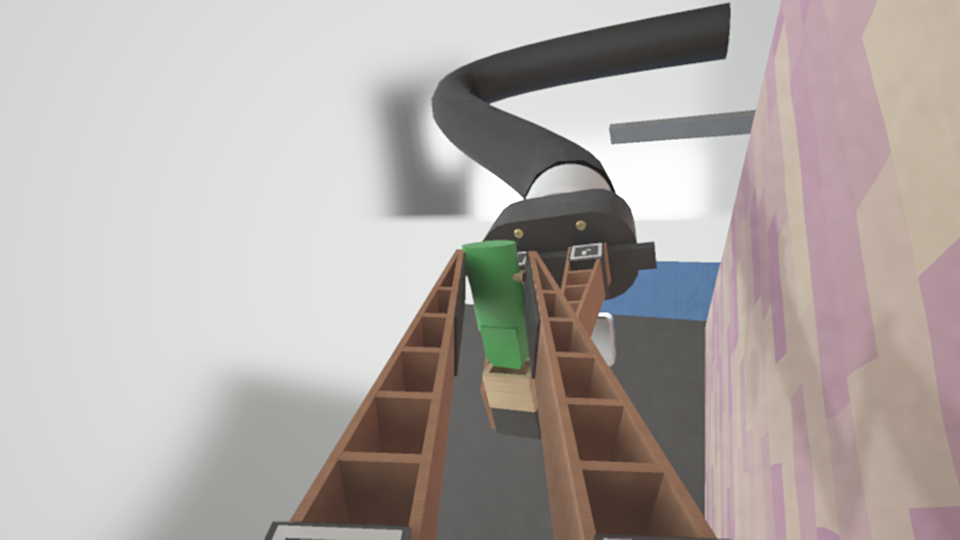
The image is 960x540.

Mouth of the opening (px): (510, 366)
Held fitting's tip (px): (510, 362)
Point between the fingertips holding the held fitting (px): (495, 275)
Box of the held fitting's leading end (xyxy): [493, 356, 527, 369]
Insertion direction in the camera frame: [0.20, 0.92, 0.34]
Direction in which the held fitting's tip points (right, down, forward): [0.19, 0.93, 0.30]
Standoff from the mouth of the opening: 1.6 mm
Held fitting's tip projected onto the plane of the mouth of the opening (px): (511, 366)
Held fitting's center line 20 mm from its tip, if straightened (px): (498, 308)
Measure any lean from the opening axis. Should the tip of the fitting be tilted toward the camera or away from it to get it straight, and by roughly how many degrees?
Away from the camera, 2.2°
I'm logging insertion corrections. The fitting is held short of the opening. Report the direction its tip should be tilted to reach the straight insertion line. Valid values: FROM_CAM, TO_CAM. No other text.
FROM_CAM
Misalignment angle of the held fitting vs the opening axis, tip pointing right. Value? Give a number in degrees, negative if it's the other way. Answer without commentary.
-1.0
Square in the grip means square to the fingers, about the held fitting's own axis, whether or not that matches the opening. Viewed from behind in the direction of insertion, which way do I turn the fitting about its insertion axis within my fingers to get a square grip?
Anticlockwise
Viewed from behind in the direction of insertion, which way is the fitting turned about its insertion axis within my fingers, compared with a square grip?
Clockwise
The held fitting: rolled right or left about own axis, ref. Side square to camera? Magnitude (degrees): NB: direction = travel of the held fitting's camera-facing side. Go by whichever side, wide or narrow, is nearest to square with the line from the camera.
30.7° left
